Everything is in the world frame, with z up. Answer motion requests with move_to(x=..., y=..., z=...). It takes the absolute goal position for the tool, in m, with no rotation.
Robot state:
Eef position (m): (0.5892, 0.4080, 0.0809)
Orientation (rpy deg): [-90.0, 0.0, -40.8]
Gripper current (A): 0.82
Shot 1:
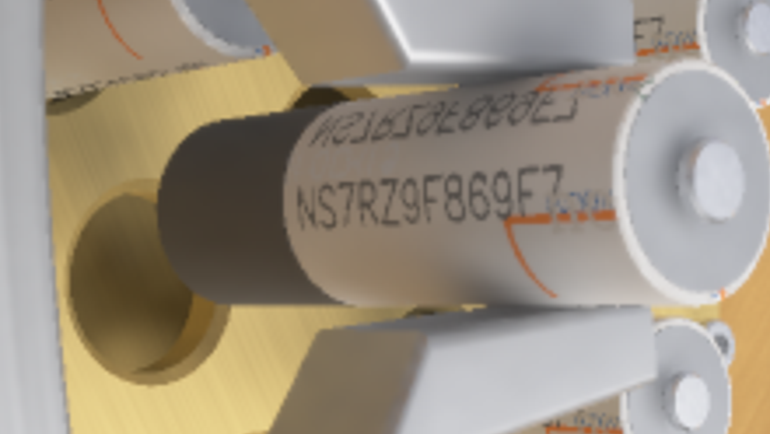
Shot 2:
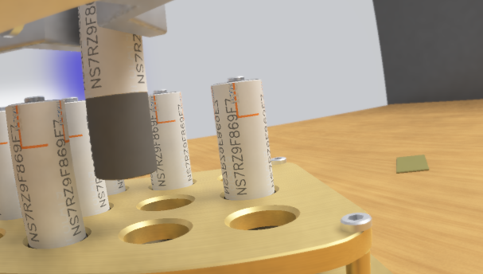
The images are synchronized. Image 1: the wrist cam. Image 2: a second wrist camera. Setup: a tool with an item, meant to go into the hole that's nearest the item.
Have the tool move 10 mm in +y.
move_to(x=0.5892, y=0.4180, z=0.0809)
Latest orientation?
[-90.0, 0.0, -40.8]
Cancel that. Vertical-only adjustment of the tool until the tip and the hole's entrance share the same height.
move_to(x=0.5892, y=0.4080, z=0.0678)
